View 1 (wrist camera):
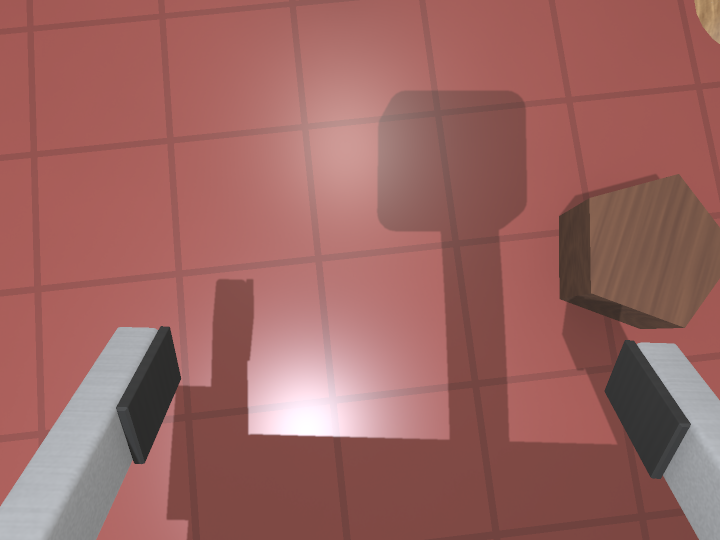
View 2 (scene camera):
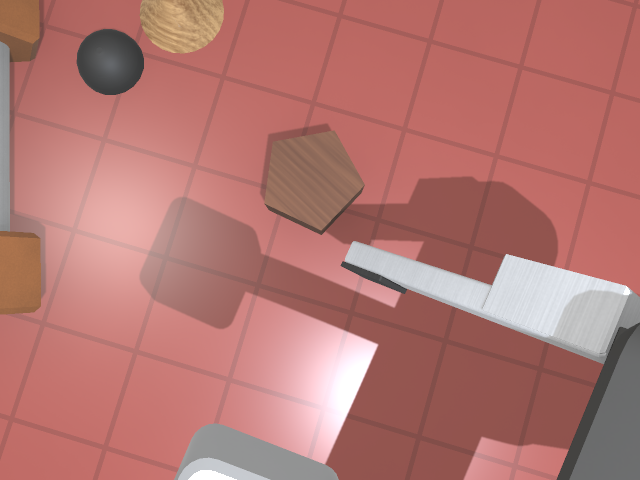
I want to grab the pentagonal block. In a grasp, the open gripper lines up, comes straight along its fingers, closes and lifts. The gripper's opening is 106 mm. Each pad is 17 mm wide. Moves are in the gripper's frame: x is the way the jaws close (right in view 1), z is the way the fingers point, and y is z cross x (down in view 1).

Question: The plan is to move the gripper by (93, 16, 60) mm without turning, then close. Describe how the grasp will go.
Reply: It's held firmly, and lifts cleanly.

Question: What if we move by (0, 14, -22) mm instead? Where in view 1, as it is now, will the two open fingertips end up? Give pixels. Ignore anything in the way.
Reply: (155, 468) and (634, 481)

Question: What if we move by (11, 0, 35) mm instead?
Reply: (250, 274) and (601, 285)
